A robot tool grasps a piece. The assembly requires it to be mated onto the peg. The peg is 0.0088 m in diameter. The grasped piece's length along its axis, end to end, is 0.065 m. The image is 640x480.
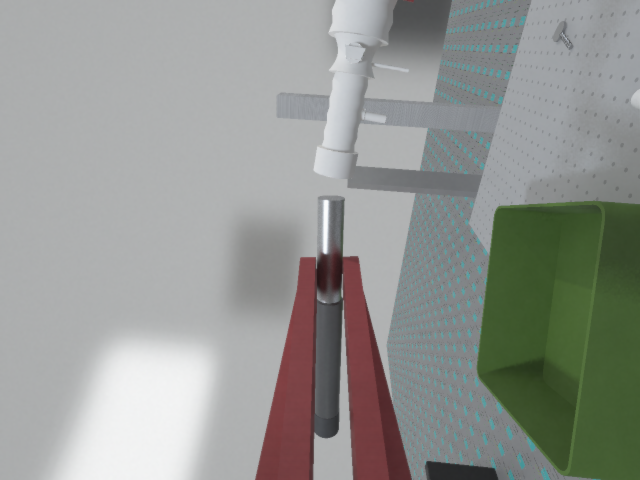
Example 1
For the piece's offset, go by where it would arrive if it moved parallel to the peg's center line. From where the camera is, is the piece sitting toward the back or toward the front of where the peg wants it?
back
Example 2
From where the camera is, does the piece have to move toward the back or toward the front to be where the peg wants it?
front
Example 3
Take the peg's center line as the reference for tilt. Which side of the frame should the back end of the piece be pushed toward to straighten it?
Left
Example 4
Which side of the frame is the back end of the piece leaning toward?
Right
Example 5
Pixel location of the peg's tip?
(331, 197)
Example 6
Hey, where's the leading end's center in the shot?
(333, 174)
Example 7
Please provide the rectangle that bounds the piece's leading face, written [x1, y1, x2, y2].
[313, 168, 353, 179]
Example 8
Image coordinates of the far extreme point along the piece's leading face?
(333, 170)
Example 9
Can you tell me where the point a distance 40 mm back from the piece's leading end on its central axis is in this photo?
(358, 38)
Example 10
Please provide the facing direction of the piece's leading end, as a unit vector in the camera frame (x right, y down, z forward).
[-0.17, 0.92, 0.36]
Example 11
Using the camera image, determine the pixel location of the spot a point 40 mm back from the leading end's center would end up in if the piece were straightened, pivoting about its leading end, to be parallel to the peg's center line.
(336, 37)
